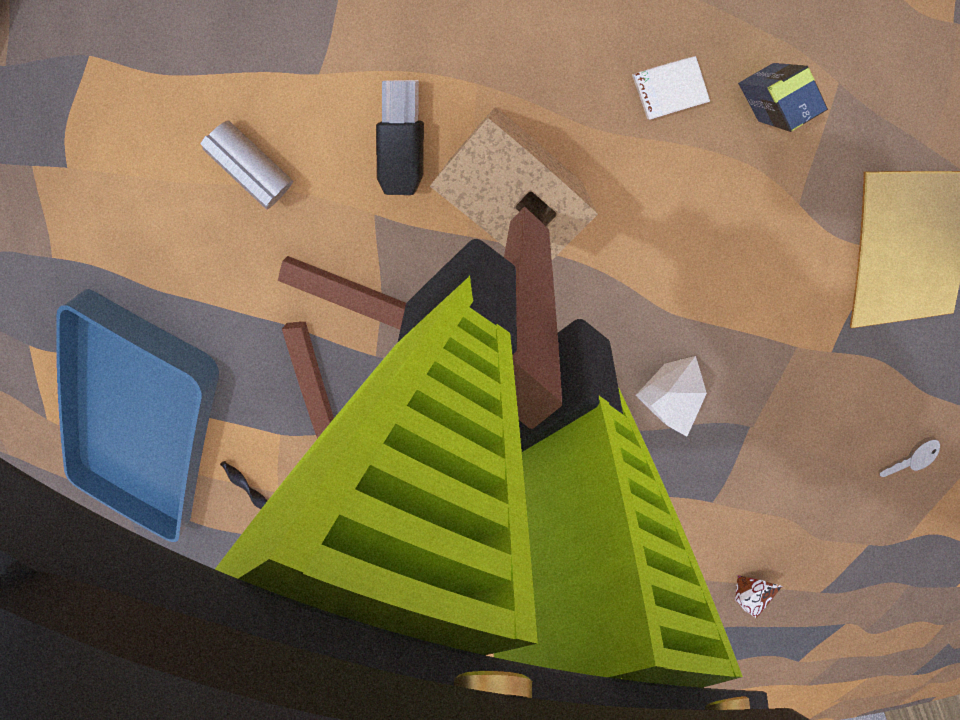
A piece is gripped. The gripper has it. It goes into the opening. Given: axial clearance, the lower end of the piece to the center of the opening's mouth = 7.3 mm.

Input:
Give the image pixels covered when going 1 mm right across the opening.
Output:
3.4
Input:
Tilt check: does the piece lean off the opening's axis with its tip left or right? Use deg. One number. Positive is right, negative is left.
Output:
1
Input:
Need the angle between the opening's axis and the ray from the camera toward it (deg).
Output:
15°
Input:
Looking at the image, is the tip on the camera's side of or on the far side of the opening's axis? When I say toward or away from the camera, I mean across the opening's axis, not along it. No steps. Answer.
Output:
Far side
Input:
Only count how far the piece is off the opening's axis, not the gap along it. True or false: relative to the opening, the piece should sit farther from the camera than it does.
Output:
False
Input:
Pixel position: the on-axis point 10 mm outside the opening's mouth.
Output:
(537, 220)
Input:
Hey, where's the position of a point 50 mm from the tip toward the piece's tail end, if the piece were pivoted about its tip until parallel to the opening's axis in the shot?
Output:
(532, 301)
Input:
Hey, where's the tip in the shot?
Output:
(529, 225)
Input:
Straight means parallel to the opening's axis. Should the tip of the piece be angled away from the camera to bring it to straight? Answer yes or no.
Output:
no
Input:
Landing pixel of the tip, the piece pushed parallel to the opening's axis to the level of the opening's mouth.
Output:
(529, 218)
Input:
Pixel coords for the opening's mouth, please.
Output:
(536, 211)
